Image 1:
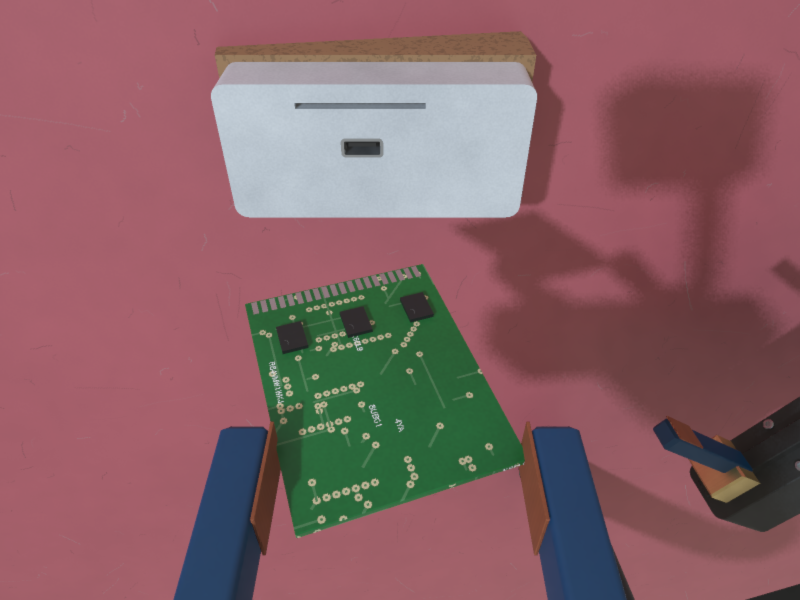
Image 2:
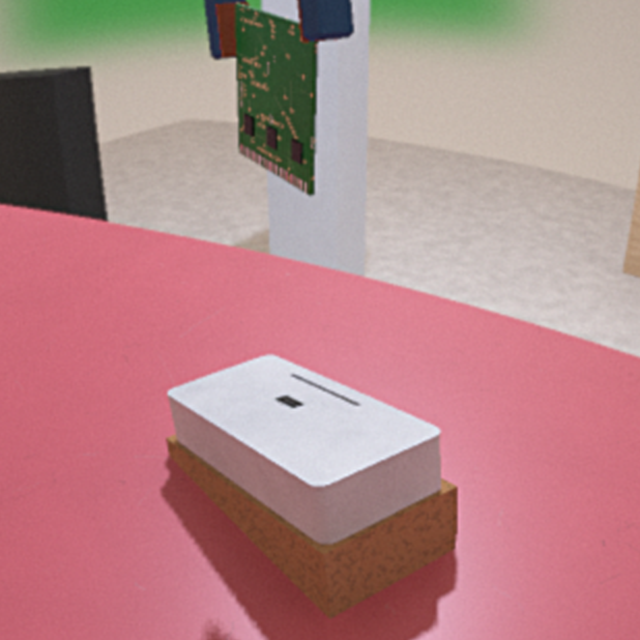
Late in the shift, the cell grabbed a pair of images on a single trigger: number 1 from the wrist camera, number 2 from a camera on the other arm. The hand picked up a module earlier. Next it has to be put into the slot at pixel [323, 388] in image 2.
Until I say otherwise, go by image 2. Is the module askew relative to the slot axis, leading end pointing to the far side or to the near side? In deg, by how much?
19° to the far side
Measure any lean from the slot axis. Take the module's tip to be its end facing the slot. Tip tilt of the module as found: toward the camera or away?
As found, the tip is tilted 19° away from the camera.
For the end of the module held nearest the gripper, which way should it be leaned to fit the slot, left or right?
left
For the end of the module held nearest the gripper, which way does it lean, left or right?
right
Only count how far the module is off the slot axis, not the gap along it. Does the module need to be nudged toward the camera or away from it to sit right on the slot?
Away from it
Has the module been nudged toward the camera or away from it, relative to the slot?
Toward it
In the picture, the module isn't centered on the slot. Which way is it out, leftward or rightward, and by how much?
Leftward, 8 mm
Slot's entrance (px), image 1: (360,105)
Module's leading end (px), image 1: (337,285)
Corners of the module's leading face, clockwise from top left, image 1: (245,303), (421,263), (421,268), (246,307)
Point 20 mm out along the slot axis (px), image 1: (356,132)
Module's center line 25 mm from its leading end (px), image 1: (368,366)
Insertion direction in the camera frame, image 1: [0.00, -0.66, 0.75]
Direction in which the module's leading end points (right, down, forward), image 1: [-0.33, -0.69, 0.65]
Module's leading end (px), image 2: (274,172)
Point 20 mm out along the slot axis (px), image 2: (317,338)
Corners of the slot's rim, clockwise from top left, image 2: (289,375), (293,373), (361,404), (356,406)
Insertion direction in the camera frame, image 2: [0.09, 0.84, 0.54]
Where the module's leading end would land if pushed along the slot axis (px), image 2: (301,395)
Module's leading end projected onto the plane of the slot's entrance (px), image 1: (356,130)
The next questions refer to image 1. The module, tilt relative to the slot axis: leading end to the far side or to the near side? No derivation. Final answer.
Near side
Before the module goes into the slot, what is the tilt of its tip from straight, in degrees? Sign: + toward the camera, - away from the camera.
+2°
